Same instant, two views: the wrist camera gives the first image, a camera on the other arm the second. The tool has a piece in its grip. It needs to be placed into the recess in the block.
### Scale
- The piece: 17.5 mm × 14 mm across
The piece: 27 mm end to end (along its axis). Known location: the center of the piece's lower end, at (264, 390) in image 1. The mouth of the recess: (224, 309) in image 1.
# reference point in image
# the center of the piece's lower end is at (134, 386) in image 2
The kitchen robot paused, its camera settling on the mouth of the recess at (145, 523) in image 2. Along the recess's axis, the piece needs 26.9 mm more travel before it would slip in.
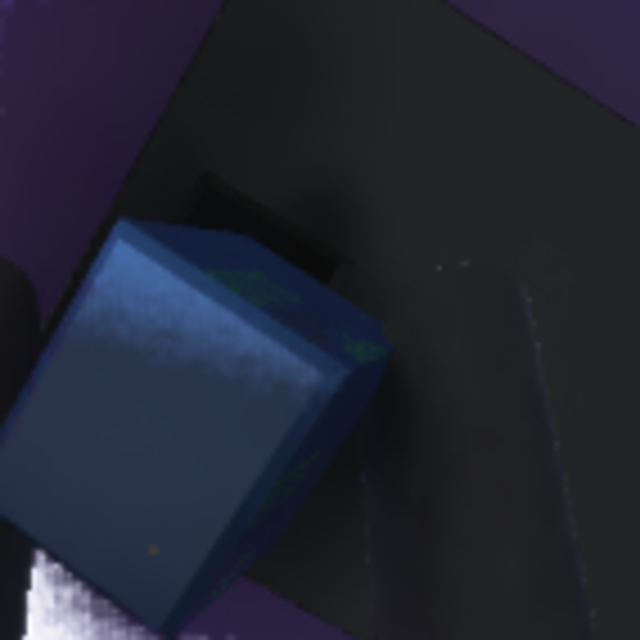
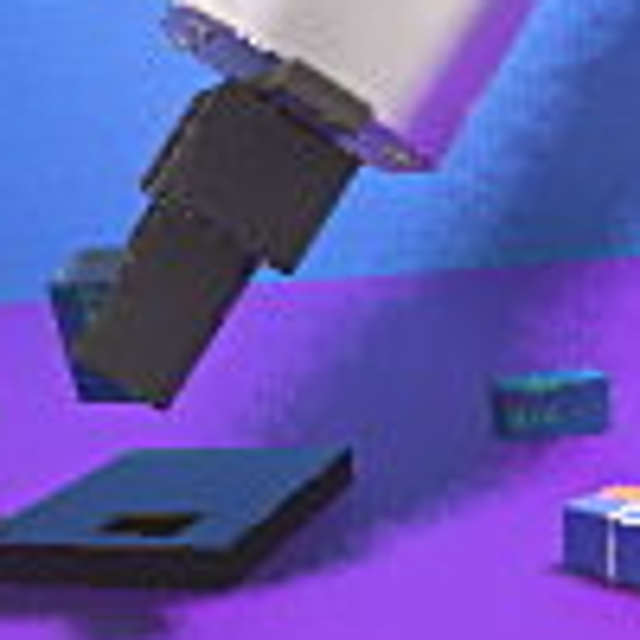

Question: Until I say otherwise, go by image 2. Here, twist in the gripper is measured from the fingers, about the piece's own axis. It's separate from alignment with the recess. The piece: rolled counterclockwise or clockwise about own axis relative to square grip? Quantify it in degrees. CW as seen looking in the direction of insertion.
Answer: Clockwise, 30°
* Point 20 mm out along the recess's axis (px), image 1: (233, 354)

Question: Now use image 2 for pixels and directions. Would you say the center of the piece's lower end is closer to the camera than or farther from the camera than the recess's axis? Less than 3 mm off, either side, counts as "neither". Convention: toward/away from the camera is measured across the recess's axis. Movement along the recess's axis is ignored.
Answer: neither

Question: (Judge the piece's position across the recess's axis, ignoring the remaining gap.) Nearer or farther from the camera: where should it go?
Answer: nearer

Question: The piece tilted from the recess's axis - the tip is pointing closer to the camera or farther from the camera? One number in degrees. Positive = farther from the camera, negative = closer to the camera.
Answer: 18

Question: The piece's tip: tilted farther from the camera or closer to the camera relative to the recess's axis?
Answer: Farther

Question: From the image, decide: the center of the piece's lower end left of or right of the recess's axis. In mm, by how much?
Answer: Right, 1.0 mm

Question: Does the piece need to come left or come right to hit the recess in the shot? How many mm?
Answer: Left, 1.0 mm
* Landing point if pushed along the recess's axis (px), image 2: (150, 520)
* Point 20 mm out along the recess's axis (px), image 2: (133, 424)
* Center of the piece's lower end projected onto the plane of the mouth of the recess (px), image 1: (245, 321)
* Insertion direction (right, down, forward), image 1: [0.01, -0.30, 0.95]
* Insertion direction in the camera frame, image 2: [0.11, 0.99, 0.13]

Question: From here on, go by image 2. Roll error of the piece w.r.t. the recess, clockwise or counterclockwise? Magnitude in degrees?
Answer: 0°

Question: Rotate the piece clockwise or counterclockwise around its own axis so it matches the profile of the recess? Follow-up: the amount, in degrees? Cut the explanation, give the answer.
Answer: 0°
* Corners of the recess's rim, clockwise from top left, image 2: (87, 533), (120, 512), (202, 513), (172, 534)
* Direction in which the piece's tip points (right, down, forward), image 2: [0.21, 0.88, 0.43]
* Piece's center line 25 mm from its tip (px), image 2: (104, 272)

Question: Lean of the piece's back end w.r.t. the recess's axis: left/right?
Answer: Left

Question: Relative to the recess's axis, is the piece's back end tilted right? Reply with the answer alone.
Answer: No
